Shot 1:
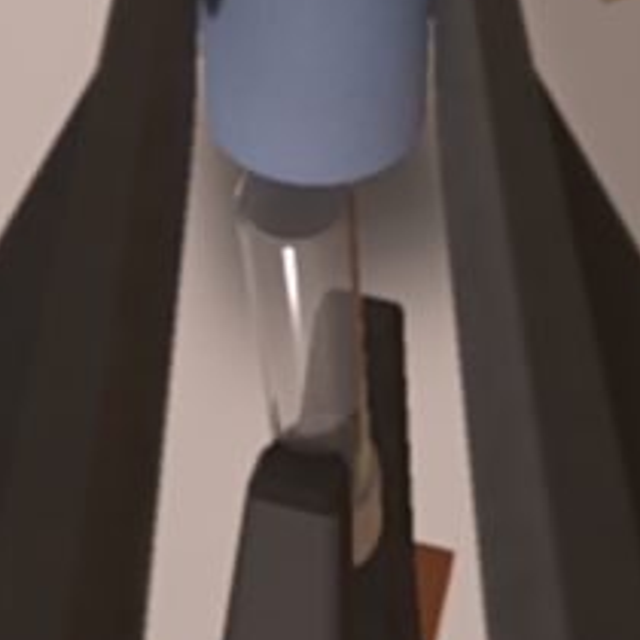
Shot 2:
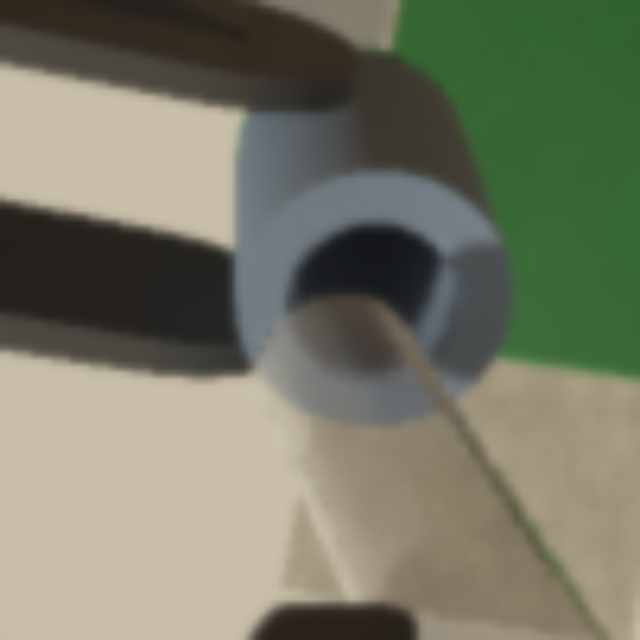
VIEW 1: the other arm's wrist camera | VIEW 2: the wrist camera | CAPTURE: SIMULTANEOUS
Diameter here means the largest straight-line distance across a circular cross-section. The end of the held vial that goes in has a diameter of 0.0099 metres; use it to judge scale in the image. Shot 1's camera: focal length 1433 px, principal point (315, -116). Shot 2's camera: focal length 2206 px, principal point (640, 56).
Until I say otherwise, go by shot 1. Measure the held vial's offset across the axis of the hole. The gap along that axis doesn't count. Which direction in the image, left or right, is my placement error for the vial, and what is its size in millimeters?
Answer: Left, 1.8 mm
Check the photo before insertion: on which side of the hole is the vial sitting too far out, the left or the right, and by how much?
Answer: The left, 1.8 mm
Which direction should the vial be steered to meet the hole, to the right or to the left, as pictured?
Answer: It should be steered to the right.
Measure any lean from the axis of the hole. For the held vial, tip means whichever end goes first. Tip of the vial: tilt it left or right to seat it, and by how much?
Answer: Right by 3°
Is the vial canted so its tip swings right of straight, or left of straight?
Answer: Left
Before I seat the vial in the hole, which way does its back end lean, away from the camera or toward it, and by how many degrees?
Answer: Away from the camera, by 9 degrees.
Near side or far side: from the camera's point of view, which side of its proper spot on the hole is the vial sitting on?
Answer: Near side
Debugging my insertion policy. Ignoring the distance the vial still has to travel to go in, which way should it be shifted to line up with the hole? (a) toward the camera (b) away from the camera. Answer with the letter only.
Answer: b
